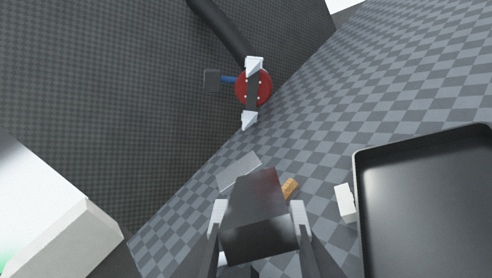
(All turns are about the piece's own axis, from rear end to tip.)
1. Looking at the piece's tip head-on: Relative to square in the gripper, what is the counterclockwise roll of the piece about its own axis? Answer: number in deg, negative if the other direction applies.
-16

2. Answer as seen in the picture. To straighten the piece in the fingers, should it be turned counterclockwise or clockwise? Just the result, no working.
Clockwise

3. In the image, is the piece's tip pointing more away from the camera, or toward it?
Away

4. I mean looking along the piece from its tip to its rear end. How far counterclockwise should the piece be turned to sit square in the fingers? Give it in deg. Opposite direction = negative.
16
